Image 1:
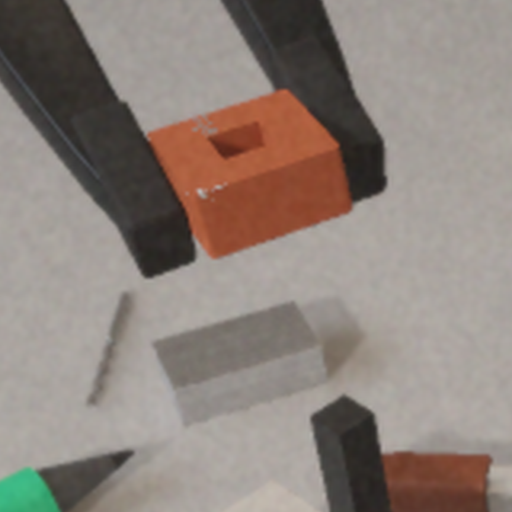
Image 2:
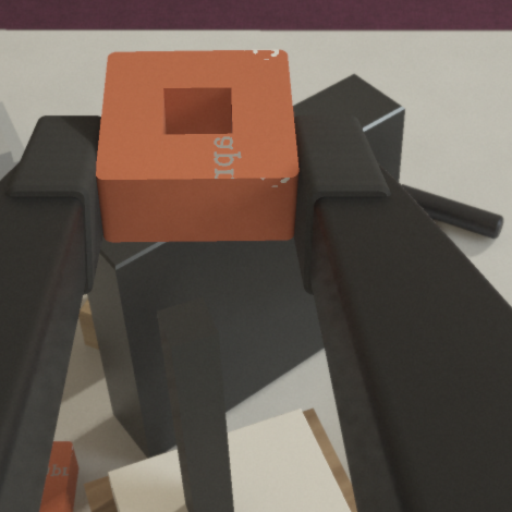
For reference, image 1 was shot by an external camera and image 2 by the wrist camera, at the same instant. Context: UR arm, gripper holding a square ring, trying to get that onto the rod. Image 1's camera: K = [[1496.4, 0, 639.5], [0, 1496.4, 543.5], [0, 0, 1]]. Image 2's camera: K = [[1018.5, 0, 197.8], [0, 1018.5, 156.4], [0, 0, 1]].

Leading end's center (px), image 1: [259, 203]
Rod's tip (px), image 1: [342, 414]
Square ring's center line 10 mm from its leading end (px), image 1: [243, 147]
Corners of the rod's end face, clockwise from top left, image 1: [309, 415], [344, 393], [374, 412], [339, 435]
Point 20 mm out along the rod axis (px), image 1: [324, 321]
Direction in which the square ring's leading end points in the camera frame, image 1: [0.07, 0.72, 0.69]
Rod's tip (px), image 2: [187, 322]
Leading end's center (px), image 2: [199, 174]
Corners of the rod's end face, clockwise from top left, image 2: [156, 311], [202, 297], [218, 333], [171, 347]
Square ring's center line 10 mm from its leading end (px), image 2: [197, 118]
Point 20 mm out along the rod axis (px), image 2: [177, 237]
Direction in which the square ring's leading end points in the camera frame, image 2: [0.02, 0.71, 0.70]
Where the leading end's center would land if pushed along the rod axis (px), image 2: [216, 359]
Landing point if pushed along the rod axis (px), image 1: [301, 398]
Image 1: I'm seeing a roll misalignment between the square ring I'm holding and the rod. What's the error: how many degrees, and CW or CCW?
19° CW
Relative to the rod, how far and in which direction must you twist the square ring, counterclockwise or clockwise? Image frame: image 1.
Twist it 19° counterclockwise.
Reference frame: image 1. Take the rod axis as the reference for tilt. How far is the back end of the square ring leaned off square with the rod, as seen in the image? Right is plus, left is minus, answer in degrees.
-3°
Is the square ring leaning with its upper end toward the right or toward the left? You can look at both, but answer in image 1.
Its upper end is leaning toward the left.
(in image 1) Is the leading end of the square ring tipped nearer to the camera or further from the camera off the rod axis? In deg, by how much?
Nearer, 2°
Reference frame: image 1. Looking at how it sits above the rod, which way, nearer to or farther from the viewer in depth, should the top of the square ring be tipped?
Toward the viewer
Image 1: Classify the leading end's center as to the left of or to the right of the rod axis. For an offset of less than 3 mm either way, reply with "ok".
Left
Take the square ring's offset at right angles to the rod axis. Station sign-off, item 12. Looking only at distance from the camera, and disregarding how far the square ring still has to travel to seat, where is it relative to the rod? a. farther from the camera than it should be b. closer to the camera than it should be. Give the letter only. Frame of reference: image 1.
a
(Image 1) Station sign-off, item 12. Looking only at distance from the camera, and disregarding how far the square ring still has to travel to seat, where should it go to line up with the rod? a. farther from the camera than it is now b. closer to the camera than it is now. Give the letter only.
b
